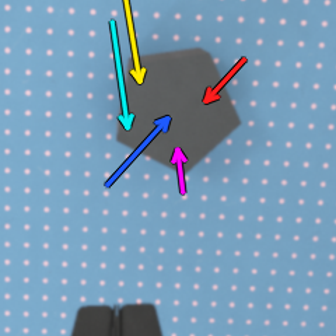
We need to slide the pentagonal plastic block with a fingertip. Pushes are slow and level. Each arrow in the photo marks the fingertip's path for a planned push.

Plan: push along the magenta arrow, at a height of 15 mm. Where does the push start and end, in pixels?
From (183, 192) to (177, 149)

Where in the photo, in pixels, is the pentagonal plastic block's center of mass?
(173, 105)

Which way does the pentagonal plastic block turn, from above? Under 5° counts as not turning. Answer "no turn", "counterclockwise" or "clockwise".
no turn
